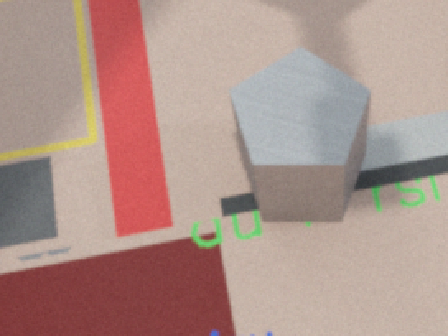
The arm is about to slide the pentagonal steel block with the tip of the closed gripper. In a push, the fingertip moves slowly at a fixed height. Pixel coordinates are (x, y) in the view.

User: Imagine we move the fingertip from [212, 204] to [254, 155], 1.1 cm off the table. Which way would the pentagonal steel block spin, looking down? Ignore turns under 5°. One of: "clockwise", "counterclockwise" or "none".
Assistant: clockwise
